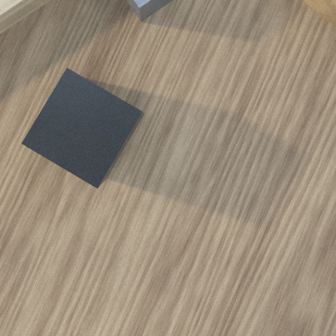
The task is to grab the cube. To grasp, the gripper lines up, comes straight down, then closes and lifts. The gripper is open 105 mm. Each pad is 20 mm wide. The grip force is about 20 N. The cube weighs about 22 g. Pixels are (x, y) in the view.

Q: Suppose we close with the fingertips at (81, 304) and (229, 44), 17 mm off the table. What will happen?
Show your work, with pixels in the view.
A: Way in: clear.
Between the pads: nothing. They close 5 mm to the side of it.
Answer: The fingers miss it, and close on air.
